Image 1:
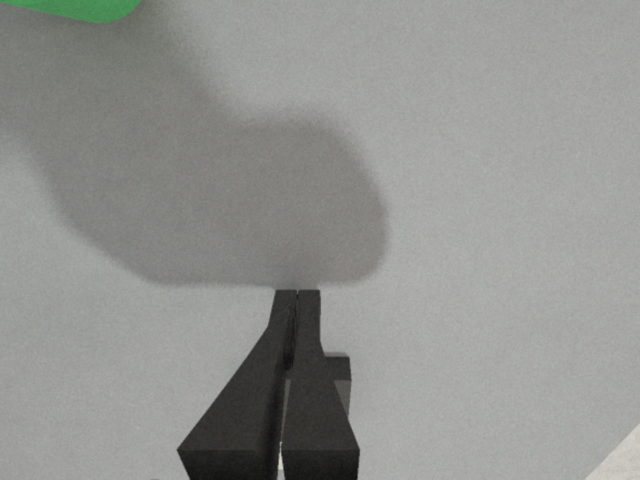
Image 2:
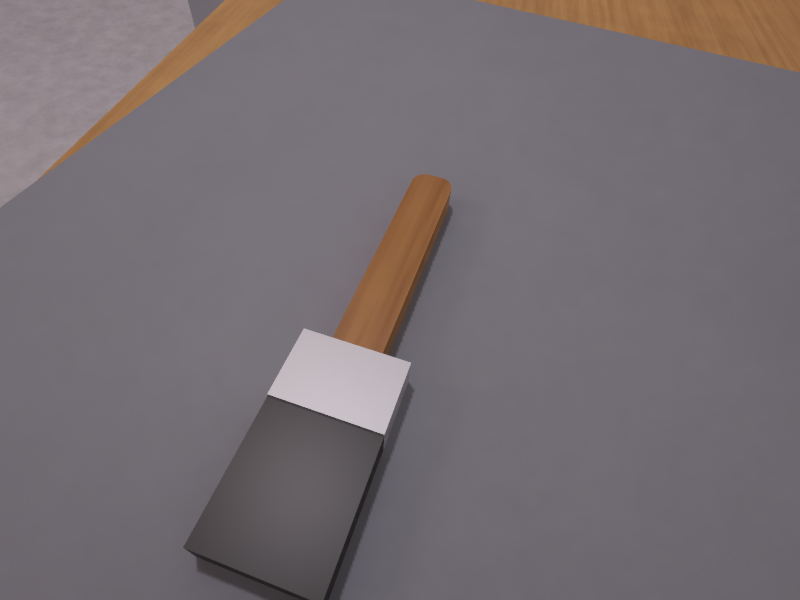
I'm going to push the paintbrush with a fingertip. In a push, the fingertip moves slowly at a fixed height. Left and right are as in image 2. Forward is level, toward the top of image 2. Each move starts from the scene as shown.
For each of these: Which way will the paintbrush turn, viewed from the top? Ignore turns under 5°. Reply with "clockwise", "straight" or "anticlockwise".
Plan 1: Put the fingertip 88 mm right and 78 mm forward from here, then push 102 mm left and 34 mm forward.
clockwise
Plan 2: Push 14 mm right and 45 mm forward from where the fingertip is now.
straight
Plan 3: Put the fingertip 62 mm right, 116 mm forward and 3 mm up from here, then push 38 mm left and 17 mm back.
straight
